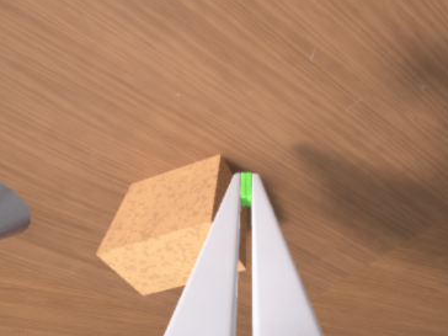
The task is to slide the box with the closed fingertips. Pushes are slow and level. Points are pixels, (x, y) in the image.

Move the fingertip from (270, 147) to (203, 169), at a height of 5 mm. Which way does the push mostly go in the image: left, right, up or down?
left

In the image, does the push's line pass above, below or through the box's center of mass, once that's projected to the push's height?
Above it

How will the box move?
It slides, and turns counterclockwise by about 25° (seen from above).
